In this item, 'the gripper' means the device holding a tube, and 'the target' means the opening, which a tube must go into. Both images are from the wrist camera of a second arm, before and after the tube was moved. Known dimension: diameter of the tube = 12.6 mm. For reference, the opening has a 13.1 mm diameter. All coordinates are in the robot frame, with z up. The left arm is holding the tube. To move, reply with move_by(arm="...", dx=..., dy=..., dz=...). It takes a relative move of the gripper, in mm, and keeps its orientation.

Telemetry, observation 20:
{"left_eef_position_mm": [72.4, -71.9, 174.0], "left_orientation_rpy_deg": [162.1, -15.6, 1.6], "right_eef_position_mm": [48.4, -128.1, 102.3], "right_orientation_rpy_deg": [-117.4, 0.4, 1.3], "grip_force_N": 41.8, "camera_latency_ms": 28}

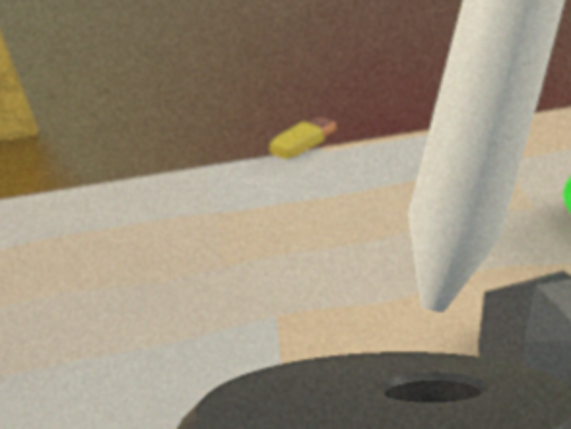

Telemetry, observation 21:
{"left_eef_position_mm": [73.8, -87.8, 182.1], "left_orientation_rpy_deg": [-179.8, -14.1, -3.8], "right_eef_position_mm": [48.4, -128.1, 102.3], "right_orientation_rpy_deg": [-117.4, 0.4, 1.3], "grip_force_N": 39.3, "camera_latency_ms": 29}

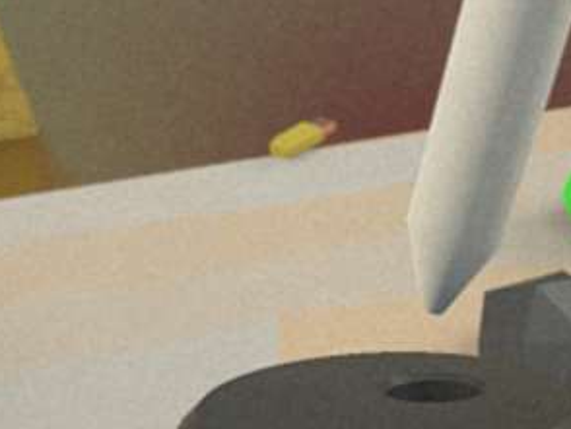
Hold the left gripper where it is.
move_by(arm="left", dx=0.0, dy=0.0, dz=0.0)
